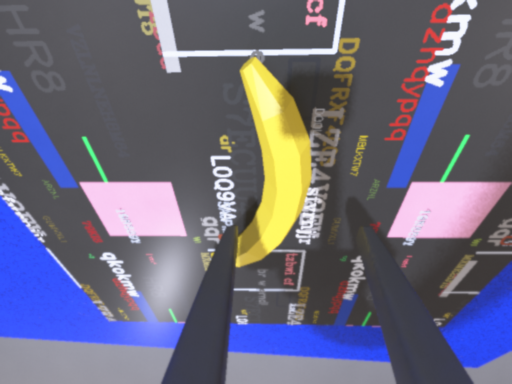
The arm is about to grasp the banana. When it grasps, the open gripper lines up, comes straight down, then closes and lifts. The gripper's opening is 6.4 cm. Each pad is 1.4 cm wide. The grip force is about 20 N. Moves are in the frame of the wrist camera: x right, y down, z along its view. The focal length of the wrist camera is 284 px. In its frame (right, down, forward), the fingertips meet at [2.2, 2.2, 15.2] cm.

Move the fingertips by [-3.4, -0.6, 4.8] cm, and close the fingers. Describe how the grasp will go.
A finger hits the banana on the way in.

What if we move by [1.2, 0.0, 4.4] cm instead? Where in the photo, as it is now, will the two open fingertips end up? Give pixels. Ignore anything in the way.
[258, 223] and [351, 223]

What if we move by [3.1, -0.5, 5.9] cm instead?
[284, 214] and [371, 215]

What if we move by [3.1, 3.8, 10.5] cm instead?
[279, 257] and [350, 258]

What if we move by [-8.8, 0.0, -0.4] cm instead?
[70, 233] and [191, 233]

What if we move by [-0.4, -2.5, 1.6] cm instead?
[232, 185] and [340, 185]

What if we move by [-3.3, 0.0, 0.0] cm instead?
[177, 232] and [296, 232]

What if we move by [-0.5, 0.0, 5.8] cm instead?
[236, 221] and [323, 221]
